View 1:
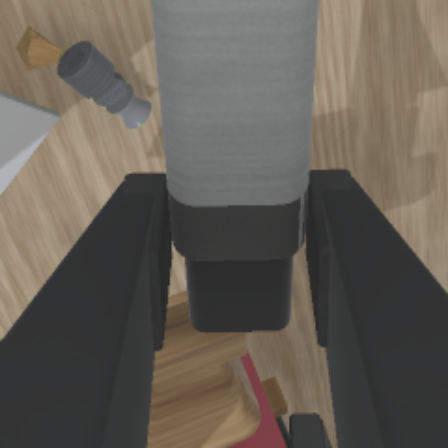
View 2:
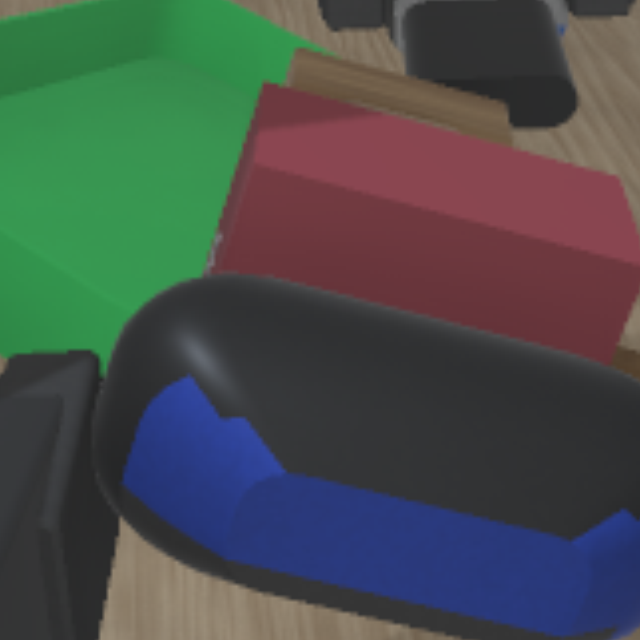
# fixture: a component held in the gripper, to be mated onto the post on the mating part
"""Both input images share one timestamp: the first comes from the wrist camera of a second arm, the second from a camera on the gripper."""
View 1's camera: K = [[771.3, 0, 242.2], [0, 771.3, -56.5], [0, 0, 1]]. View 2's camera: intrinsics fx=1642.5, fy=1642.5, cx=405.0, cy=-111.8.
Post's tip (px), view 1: (240, 315)
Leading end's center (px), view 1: (176, 322)
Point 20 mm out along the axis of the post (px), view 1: (240, 373)
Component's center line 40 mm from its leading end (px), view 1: (186, 430)
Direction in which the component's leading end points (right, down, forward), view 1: [-0.01, -0.84, -0.54]
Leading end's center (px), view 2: (386, 120)
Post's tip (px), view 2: (493, 104)
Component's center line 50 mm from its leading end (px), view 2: (400, 402)
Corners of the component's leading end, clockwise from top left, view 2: (295, 44), (508, 102), (474, 194), (265, 138)
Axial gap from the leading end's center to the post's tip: 2.3 mm
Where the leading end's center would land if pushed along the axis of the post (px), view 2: (386, 111)
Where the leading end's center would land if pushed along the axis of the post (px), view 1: (176, 315)
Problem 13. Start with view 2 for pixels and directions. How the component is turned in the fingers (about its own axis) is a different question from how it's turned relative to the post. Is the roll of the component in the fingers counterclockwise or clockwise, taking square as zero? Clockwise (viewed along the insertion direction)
Clockwise
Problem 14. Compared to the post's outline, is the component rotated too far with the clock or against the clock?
with
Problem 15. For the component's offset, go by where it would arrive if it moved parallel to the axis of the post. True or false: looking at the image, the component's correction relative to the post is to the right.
True
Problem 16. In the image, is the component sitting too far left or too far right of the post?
Left
